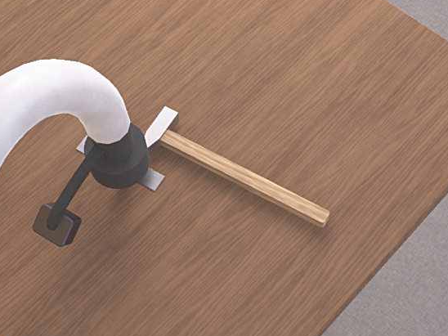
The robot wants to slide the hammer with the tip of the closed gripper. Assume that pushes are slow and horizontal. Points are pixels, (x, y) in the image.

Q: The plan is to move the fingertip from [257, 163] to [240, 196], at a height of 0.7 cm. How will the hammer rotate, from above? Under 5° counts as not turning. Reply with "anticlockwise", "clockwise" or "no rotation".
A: clockwise
